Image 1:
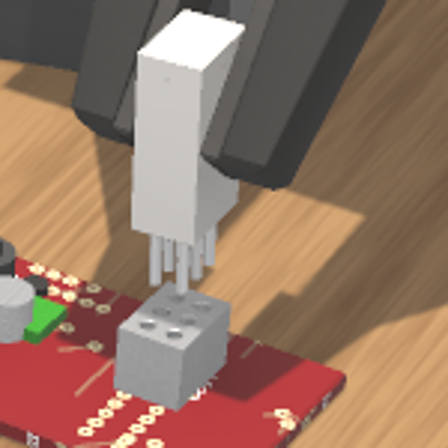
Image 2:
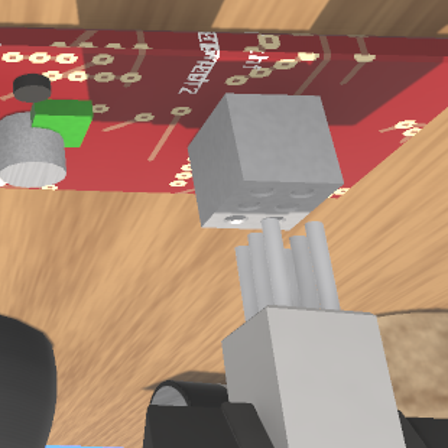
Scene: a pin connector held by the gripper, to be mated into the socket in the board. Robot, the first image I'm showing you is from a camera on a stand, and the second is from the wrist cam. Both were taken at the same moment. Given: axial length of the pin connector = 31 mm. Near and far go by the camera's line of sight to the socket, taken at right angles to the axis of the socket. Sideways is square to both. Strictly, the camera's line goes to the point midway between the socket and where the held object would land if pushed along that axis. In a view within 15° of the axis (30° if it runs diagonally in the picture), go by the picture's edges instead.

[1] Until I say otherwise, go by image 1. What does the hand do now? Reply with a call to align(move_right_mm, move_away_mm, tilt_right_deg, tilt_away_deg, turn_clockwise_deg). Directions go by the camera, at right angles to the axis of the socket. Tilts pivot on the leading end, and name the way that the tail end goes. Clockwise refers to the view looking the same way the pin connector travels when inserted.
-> align(-0.2, -3.2, 3, -1, 1)
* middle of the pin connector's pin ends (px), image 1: [181, 272]
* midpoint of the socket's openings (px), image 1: [175, 315]
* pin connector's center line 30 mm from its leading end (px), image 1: [192, 42]
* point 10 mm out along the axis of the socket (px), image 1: [182, 242]
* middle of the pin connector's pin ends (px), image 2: [276, 236]
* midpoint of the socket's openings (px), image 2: [268, 207]
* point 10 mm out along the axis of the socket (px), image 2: [293, 320]
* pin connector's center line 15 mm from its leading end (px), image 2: [310, 428]
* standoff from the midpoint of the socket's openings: 3.8 mm
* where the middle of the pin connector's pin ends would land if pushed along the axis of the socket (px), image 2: [267, 194]
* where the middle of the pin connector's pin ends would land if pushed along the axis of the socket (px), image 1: [178, 300]
